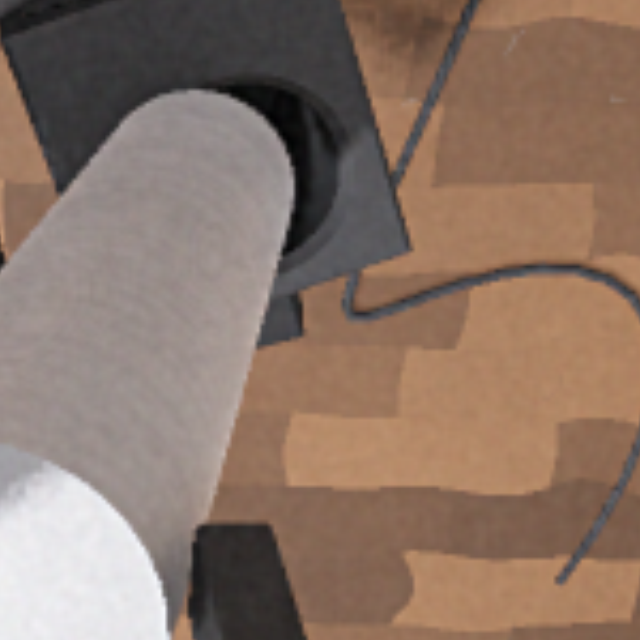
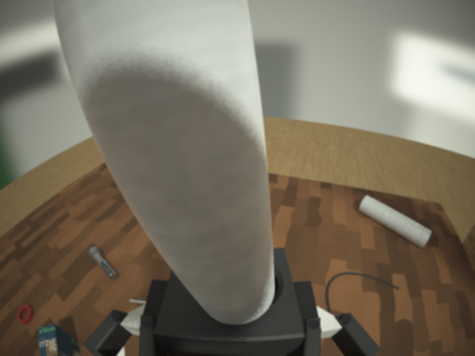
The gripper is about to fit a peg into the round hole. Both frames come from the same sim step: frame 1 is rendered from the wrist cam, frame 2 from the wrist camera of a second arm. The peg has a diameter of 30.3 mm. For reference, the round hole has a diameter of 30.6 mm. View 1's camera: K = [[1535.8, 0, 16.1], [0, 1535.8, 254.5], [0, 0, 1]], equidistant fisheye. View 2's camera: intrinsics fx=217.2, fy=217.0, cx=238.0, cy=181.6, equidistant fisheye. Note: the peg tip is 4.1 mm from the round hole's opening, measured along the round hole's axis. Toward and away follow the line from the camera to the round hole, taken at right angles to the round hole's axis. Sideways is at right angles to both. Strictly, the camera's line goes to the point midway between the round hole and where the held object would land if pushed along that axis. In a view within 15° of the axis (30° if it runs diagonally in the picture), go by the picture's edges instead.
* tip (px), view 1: (196, 186)
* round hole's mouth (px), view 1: (248, 180)
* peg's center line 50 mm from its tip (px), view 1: (144, 288)
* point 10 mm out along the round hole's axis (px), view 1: (258, 201)
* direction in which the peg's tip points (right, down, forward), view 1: [0.24, -0.29, 0.93]
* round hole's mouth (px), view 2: (244, 280)
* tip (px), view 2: (236, 289)
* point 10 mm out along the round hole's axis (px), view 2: (244, 265)
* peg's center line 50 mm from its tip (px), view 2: (203, 198)
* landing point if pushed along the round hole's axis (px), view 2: (236, 295)
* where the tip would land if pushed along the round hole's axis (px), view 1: (193, 178)

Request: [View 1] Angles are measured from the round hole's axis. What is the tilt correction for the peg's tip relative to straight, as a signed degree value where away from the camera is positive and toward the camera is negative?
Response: -10°

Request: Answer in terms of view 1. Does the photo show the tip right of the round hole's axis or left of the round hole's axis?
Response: left

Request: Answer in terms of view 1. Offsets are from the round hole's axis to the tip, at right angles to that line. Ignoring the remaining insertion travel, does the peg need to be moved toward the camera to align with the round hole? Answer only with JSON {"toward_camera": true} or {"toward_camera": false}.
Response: {"toward_camera": false}

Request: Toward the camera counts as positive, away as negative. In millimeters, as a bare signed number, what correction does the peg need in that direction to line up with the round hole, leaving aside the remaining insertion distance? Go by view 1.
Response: -4.1

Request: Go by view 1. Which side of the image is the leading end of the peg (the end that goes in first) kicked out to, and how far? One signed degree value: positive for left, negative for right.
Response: -12°

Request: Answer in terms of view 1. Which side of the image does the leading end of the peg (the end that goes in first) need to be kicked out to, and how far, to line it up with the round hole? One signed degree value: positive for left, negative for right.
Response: 12°
